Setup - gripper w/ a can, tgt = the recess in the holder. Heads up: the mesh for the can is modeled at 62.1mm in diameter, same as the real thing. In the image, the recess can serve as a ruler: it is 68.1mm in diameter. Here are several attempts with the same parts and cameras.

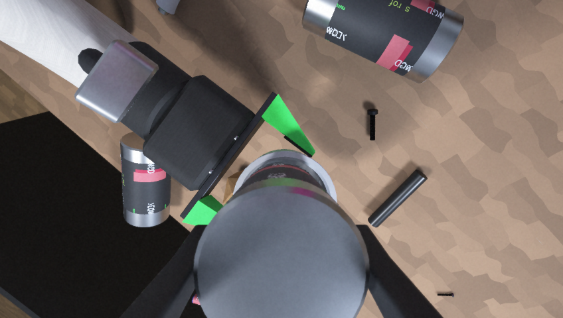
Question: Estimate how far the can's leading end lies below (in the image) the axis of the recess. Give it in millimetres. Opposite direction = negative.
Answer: -1.2
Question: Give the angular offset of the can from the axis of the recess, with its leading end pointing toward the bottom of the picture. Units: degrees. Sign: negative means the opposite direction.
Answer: 0
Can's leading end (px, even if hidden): (281, 201)
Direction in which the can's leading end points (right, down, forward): [0.00, -0.06, 1.00]
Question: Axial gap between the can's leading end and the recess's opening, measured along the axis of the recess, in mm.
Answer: Unclear from nearly end-on: about 0 to 12 mm. A side view would settle it.

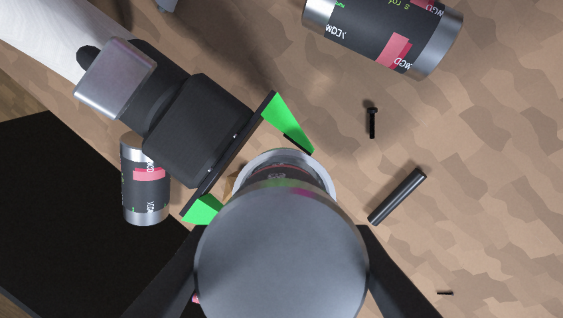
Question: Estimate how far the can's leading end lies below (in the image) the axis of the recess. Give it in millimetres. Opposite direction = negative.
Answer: 0.0
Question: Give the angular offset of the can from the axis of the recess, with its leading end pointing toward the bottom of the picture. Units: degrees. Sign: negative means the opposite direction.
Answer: 0
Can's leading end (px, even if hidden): (281, 201)
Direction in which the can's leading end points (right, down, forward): [0.00, -0.06, 1.00]
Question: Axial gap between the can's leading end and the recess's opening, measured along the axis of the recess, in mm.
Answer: Unclear from nearly end-on: about 0 to 12 mm. A side view would settle it.

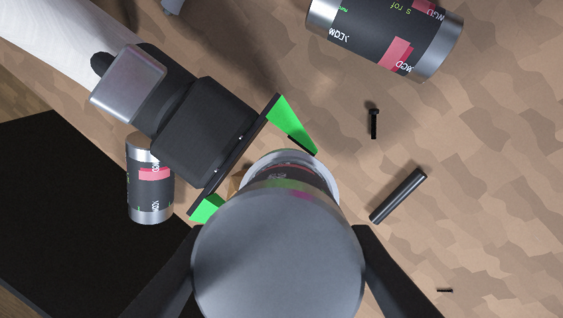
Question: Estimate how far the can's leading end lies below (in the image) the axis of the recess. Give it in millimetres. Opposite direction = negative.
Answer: -1.9
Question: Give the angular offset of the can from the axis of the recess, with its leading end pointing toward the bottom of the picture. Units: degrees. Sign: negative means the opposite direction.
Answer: 0
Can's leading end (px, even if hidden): (288, 200)
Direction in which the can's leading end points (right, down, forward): [0.06, -0.07, 1.00]
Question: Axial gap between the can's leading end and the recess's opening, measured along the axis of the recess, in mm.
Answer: Unclear from nearly end-on: about 0 to 19 mm. A side view would settle it.

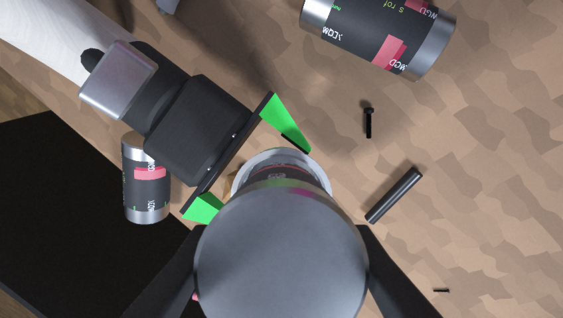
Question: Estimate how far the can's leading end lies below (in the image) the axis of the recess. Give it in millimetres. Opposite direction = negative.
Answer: 0.5
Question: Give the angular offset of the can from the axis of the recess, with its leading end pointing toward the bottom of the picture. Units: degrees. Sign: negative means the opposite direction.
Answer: 0
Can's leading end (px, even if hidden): (281, 201)
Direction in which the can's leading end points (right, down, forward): [0.00, -0.06, 1.00]
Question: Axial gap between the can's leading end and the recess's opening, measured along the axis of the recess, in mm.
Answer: Unclear from nearly end-on: about 0 to 18 mm. A side view would settle it.

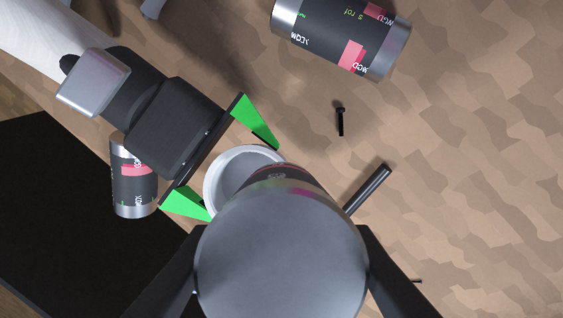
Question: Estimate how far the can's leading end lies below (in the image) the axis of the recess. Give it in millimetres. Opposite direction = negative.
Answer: 3.2
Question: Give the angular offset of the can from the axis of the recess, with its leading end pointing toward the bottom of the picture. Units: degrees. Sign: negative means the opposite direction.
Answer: 0
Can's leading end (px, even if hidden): (281, 201)
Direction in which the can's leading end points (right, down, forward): [0.00, -0.06, 1.00]
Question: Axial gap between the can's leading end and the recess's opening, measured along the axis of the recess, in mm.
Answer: Unclear from nearly end-on: about 14 to 40 mm. A side view would settle it.

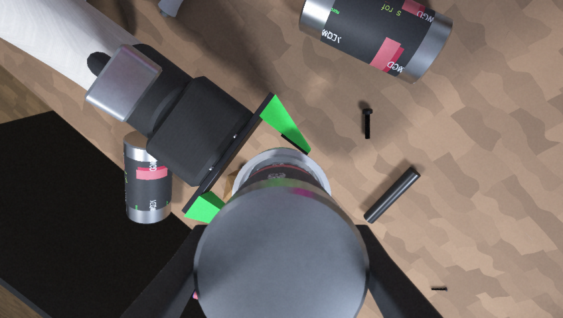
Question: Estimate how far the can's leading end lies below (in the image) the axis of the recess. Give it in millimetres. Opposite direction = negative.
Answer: 0.0
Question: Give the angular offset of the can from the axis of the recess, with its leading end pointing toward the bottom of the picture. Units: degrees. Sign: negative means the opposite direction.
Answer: 0
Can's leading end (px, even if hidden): (281, 201)
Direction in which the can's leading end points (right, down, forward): [0.00, -0.06, 1.00]
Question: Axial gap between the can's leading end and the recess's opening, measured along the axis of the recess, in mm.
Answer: Unclear from nearly end-on: about 0 to 24 mm. A side view would settle it.

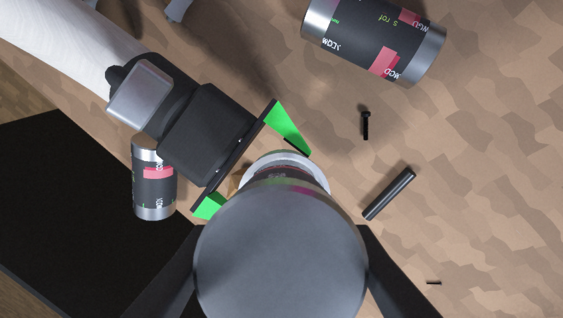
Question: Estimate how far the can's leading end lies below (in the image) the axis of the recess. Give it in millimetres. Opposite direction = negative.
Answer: -2.5
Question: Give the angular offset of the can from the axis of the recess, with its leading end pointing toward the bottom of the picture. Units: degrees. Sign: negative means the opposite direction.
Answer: 2
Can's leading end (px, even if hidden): (282, 203)
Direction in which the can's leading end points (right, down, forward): [0.01, -0.05, 1.00]
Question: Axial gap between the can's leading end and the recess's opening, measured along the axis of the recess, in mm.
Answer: Unclear from nearly end-on: about 14 to 40 mm. A side view would settle it.

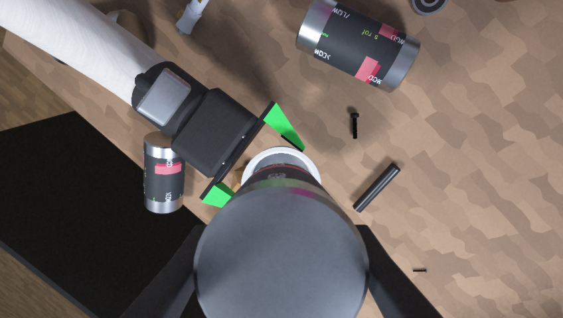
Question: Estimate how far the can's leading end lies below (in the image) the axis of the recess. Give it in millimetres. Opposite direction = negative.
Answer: 0.5
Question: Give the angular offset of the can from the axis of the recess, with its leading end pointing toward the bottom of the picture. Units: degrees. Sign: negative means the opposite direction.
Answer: 0
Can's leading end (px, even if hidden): (281, 201)
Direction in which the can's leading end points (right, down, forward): [0.00, -0.06, 1.00]
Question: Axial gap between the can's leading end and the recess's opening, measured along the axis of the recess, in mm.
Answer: Unclear from nearly end-on: about 53 to 83 mm. A side view would settle it.
